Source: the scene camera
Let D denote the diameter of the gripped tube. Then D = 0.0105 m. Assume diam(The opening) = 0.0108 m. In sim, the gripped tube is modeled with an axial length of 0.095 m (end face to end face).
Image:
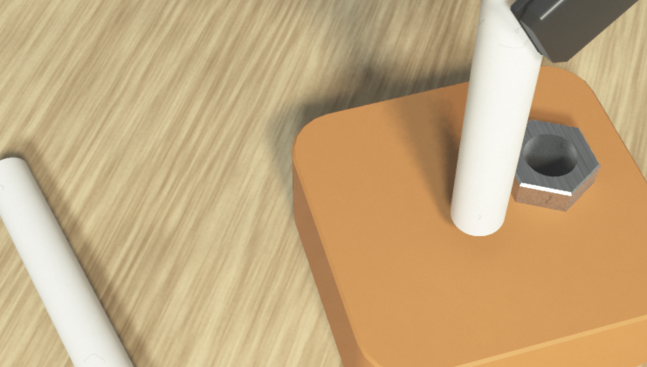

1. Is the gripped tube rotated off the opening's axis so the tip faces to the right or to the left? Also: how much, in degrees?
1 degree right
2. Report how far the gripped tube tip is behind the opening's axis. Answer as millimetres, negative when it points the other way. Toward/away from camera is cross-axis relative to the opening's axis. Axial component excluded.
-19
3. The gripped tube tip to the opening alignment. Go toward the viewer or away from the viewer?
Away
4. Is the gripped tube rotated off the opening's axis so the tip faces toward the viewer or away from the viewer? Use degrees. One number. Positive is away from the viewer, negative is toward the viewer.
3
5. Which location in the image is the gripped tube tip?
(477, 212)
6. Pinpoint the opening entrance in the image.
(550, 155)
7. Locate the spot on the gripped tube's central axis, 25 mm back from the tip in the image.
(491, 138)
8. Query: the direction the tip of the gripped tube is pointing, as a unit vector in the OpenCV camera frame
[0.05, 0.54, 0.84]
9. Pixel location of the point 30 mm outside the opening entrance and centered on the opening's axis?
(582, 54)
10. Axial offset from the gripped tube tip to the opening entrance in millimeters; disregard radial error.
0 mm
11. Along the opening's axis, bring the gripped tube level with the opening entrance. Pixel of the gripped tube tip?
(477, 213)
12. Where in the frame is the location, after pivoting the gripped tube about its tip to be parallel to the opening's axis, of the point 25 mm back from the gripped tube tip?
(496, 133)
